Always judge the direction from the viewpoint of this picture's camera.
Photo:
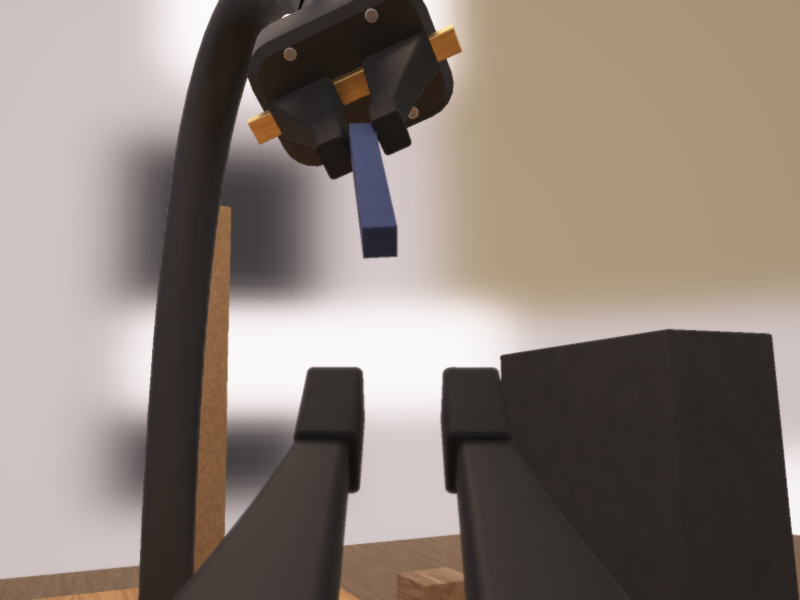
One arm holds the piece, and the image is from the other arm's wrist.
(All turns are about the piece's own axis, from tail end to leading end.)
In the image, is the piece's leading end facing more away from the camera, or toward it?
toward
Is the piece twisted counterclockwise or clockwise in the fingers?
clockwise
